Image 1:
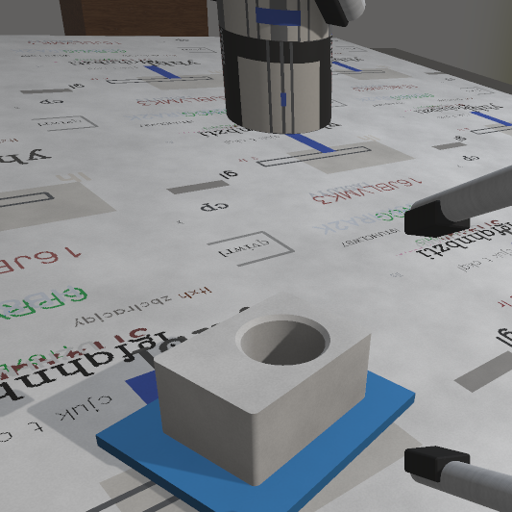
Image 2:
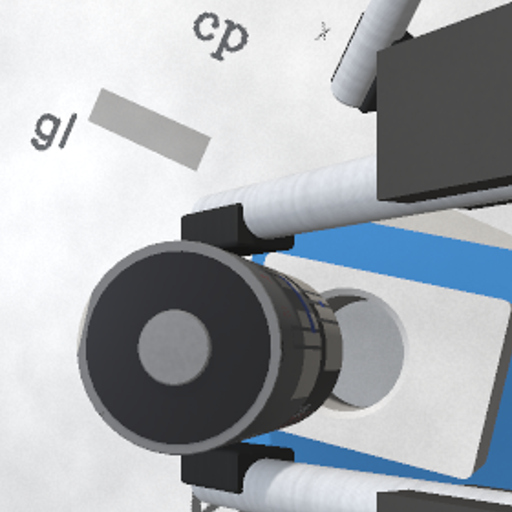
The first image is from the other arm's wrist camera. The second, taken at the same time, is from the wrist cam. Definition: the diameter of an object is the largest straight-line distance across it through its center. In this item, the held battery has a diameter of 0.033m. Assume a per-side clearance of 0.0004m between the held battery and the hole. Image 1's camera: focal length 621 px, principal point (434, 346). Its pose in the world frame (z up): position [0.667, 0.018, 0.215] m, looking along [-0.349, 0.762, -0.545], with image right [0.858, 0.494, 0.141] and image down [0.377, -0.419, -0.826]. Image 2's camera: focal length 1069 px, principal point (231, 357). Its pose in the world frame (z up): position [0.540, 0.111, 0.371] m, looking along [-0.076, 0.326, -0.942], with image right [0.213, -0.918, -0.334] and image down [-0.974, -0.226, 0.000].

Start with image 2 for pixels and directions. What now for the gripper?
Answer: Tilt the held battery's tail end 5° to the left, pivoting on its leading end. Move the held battery 4.5 mm to the left. Then push it straight in.
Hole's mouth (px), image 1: (283, 338)
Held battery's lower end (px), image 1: (279, 116)
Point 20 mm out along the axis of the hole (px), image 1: (284, 295)
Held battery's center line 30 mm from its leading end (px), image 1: (276, 13)
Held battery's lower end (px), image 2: (264, 351)
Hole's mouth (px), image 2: (344, 353)
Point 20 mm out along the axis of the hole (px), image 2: (326, 353)
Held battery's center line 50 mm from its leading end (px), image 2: (196, 348)
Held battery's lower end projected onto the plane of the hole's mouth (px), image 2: (359, 352)
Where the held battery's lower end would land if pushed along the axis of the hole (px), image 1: (278, 343)
